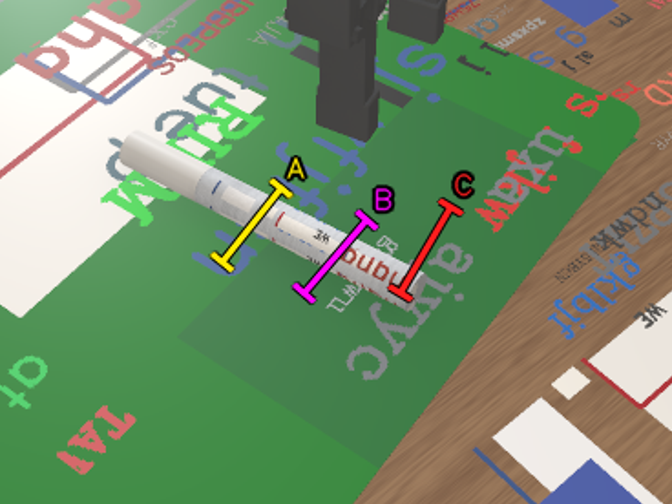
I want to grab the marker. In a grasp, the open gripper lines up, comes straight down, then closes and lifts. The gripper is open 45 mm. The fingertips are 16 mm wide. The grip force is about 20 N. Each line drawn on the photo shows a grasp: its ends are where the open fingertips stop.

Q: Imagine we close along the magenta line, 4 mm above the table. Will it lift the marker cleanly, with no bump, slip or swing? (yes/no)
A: yes
